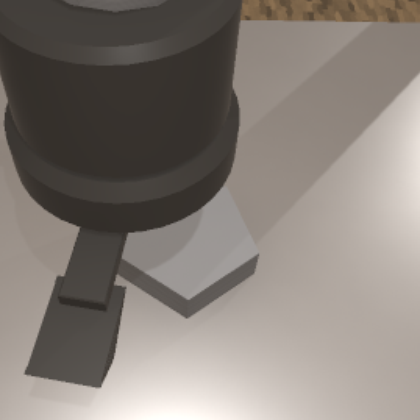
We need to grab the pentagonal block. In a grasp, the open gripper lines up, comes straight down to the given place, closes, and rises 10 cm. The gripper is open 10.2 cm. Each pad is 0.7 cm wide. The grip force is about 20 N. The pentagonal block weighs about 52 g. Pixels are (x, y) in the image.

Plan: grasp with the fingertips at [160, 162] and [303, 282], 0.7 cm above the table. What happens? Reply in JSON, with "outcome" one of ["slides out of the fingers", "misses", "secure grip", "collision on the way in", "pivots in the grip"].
{"outcome": "slides out of the fingers"}
